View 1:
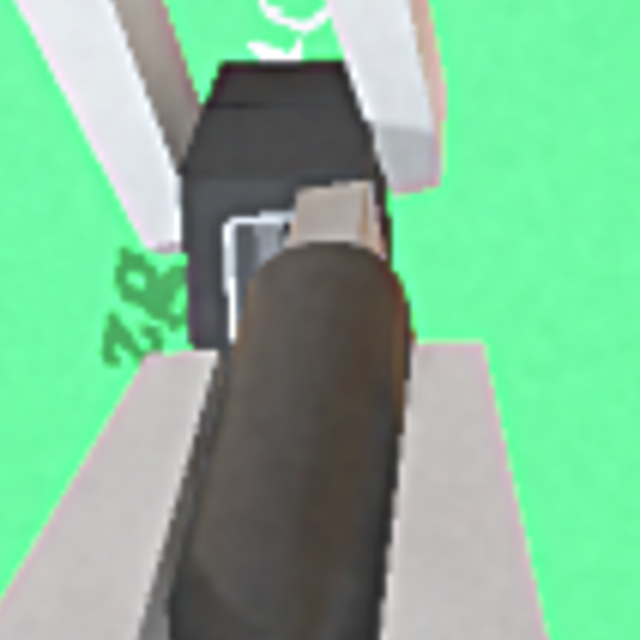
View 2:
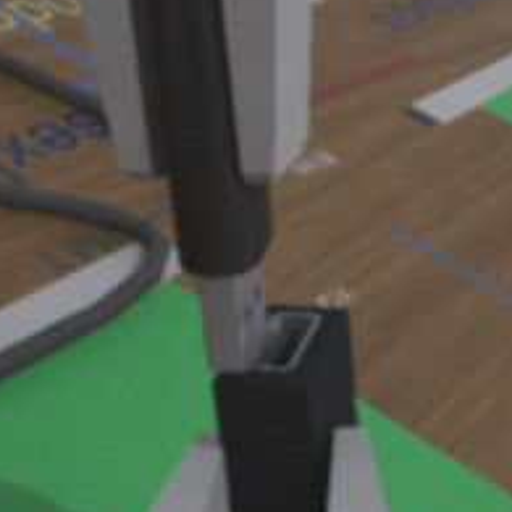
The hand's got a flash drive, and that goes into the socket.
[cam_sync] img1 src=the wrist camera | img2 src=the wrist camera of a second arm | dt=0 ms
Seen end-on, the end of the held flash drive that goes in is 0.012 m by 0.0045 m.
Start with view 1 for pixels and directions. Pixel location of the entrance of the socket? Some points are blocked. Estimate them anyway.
(278, 319)
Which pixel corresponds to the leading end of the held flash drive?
(351, 276)
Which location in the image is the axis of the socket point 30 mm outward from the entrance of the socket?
(225, 554)
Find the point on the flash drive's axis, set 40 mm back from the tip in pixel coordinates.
(295, 617)
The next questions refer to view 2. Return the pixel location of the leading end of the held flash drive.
(238, 347)
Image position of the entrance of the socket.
(283, 340)
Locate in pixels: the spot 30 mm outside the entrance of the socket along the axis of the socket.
(256, 93)
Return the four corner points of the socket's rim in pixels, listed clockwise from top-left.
(278, 314), (318, 316), (287, 368), (245, 365)
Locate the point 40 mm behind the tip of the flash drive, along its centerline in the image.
(200, 4)
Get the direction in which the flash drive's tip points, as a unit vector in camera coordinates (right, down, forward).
[0.06, 0.94, 0.34]
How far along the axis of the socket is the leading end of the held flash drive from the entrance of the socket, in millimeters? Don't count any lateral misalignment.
0.3 mm
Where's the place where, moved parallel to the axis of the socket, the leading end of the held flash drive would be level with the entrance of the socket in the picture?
(238, 349)
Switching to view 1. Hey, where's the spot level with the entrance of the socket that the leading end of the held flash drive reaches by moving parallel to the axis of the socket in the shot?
(351, 274)
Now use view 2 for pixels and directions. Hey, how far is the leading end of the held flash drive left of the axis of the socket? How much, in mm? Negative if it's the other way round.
+5.2
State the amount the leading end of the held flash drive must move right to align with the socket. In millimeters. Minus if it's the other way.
+5.2
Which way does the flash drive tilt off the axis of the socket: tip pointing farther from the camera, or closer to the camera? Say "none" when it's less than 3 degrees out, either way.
none
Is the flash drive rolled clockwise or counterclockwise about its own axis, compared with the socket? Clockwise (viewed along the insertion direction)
Counterclockwise
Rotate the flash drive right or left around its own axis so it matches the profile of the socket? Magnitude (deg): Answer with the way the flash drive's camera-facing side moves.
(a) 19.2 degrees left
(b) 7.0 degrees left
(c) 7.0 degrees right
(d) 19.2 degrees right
b
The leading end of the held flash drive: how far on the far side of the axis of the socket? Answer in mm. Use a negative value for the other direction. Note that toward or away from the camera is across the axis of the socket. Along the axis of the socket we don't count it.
-0.9
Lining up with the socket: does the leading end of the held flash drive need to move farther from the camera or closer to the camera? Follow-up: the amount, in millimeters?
Farther, 0.9 mm
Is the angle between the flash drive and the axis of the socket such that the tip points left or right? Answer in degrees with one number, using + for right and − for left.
-0.6
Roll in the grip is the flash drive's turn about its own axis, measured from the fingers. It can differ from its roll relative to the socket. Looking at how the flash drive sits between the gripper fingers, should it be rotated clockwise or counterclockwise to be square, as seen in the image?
Clockwise
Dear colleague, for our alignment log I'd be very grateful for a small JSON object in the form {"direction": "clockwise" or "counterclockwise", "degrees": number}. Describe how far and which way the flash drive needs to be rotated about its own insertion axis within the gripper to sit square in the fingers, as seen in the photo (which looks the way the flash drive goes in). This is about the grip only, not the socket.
{"direction": "clockwise", "degrees": 7.0}
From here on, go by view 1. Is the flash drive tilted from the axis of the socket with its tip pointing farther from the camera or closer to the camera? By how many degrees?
Closer, 1.1 degrees
